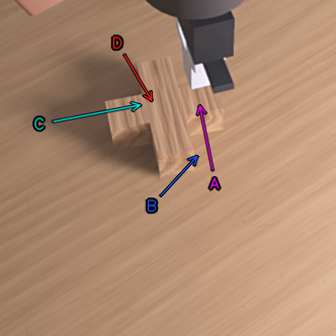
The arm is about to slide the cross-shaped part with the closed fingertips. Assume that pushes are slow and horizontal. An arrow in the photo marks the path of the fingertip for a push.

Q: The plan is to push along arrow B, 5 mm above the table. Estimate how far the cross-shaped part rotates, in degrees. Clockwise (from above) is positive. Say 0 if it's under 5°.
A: -23
